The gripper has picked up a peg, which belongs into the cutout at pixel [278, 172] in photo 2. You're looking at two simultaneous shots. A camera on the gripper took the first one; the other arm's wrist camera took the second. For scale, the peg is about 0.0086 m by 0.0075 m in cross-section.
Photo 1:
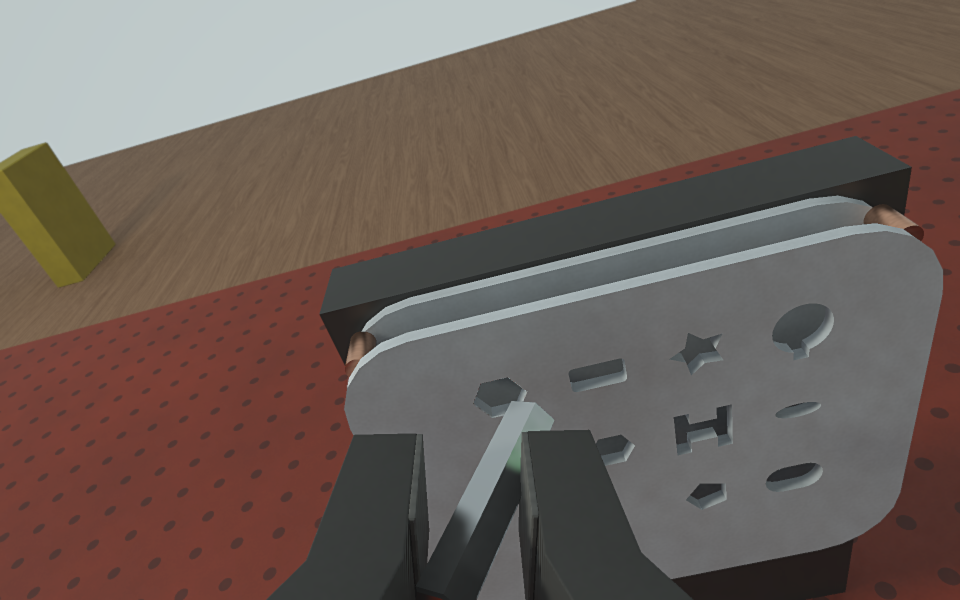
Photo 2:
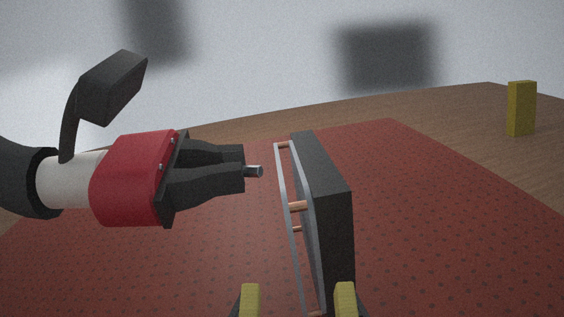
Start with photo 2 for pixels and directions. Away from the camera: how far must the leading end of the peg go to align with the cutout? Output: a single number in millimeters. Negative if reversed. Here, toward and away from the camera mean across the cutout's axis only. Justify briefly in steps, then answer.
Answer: Photo 2: tip at [260, 171], cutout at [278, 172]
Photo 1: tip at [531, 416], cutout at [499, 398]
Let g be the gap along the axis, d the offset away from photo 2's camera, and s the offset downward in photo 2
s ≈ -2.7 mm
In photo 2 it looks 11.5 mm out along the axis: 1.0 g - 0.01 d = 11.5
In photo 1 it looks 4.7 mm across the axis (right is positive): -0.87 d + 0.5 s = 4.7
Solving: g = 11.4 mm, d = -7.0 mm
Answer: 7.0
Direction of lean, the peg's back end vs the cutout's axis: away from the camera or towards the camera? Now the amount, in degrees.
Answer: Away, 27°
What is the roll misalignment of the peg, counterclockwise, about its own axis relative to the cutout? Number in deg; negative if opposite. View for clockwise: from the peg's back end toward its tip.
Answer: 7
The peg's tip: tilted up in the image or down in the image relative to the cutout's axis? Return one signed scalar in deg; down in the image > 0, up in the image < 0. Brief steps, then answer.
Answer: Tip at [260, 171]
10 mm back along its center line: [248, 171]
If it were straight, that would be at [246, 174]
The difference has a component of 2.4 px up in the image
At about 1.46 px/mm, that's 2.4 / 1.46 = 1.6 mm
Its back end leans asin(1.6 / 10) = 9° that way, so its tip points down in the image
Answer: 9
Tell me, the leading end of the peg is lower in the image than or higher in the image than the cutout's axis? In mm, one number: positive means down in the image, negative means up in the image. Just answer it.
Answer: -2.7
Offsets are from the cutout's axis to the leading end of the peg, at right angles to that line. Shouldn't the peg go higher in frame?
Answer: No
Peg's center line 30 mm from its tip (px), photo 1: [449, 587]
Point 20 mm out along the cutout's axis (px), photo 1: [510, 485]
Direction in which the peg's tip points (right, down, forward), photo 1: [0.41, -0.61, 0.68]
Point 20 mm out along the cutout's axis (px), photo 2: [250, 177]
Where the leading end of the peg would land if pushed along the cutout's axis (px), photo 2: [277, 168]
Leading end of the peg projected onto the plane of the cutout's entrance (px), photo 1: [523, 370]
